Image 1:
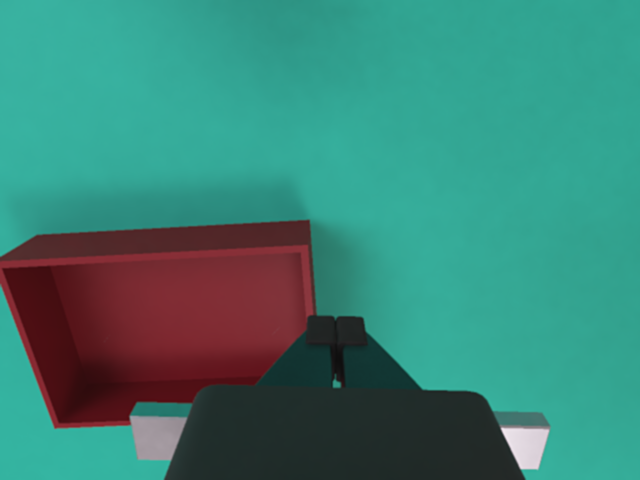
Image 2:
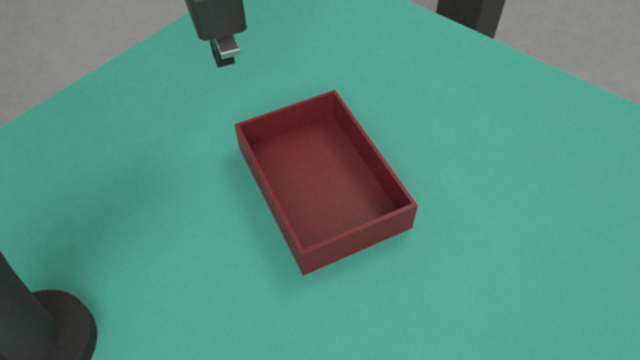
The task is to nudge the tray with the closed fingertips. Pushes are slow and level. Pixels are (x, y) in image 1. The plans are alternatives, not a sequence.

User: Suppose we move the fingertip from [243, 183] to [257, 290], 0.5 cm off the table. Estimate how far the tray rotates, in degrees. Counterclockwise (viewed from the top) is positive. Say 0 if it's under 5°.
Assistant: -21

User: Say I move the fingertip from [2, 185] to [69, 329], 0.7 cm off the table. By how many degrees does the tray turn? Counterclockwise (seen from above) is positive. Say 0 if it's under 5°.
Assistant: 32
